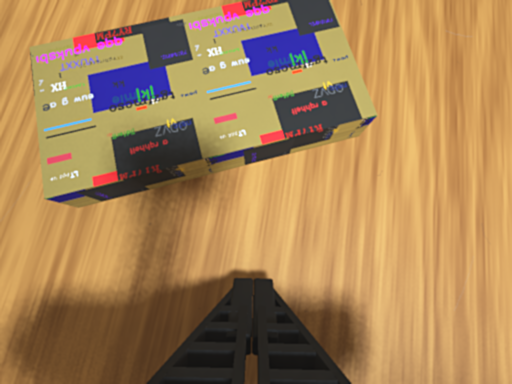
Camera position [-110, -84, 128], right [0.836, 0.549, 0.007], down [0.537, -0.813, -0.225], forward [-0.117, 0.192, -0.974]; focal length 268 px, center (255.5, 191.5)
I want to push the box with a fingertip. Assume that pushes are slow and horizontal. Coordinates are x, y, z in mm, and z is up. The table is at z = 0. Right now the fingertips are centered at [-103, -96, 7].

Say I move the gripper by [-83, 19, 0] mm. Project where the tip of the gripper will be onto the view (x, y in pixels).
[130, 150]

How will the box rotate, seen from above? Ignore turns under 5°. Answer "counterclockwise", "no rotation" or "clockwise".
clockwise

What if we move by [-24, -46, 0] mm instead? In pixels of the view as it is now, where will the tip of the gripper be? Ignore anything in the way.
[142, 351]

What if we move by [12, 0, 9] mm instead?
[278, 305]

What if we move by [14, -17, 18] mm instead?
[259, 357]
